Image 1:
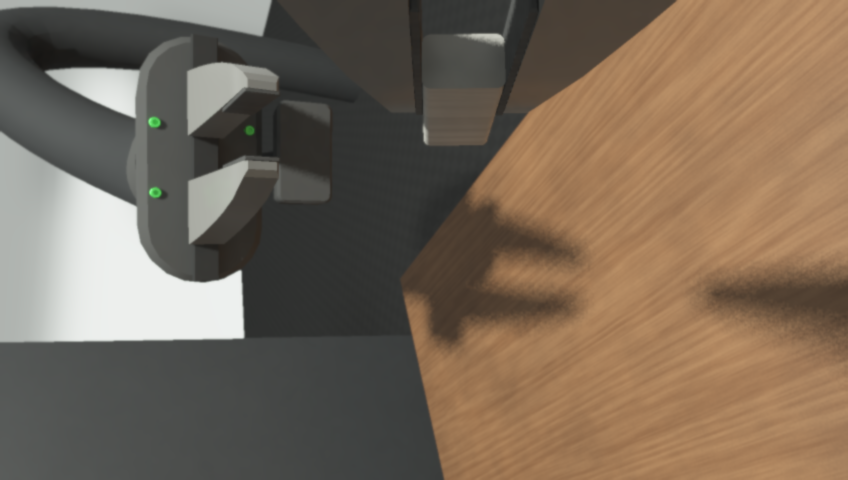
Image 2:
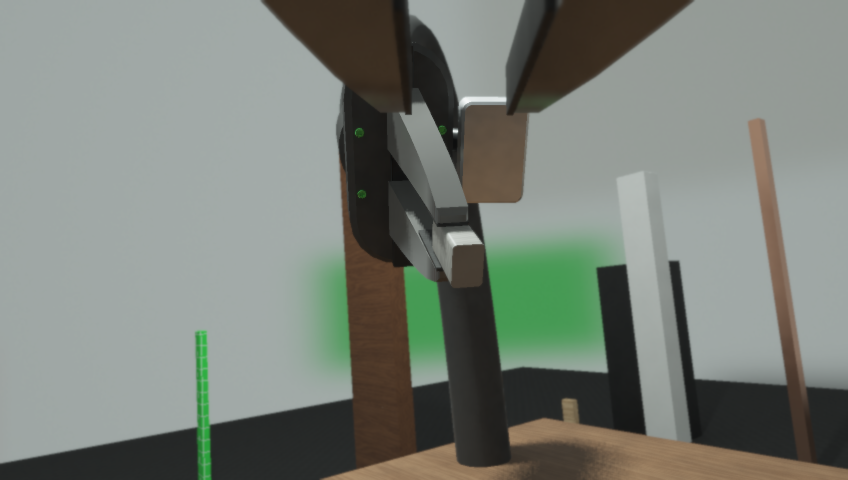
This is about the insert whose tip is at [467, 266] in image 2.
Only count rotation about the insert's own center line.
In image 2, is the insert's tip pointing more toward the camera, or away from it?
toward
